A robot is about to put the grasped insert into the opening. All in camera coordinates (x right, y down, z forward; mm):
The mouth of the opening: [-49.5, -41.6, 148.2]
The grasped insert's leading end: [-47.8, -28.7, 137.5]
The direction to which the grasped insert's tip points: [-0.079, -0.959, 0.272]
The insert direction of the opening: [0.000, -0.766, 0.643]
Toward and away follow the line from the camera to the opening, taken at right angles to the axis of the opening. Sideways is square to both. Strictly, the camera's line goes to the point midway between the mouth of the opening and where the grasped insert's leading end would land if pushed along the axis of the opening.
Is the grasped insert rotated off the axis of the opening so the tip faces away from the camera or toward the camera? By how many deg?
19 deg toward

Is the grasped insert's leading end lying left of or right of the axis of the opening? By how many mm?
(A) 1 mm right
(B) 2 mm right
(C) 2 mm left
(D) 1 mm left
B

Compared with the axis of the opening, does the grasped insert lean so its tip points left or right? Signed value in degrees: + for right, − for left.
-16
